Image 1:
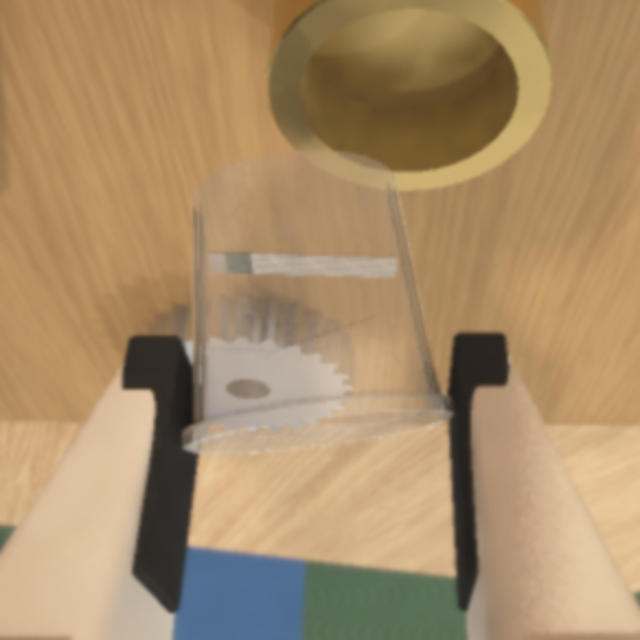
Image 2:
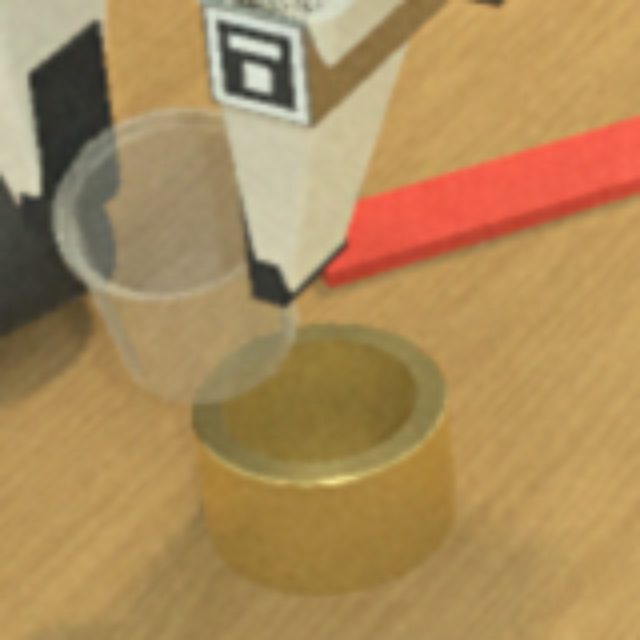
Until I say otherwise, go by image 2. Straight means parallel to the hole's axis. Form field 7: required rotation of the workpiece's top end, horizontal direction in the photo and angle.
Right, 5°
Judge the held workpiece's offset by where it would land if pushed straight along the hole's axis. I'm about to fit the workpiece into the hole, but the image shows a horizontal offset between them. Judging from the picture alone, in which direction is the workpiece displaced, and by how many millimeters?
Left, 16.4 mm.
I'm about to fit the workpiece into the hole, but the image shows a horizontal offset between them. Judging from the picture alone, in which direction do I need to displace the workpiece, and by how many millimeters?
Right, 16.4 mm.
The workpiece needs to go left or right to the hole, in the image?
Right
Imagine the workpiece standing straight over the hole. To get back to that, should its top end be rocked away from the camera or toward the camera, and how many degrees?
Away from the camera, 19 degrees.
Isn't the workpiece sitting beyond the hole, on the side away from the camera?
Yes
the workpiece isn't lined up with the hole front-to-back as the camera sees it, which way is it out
back, away from the camera
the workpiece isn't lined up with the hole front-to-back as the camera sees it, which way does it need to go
forward, toward the camera
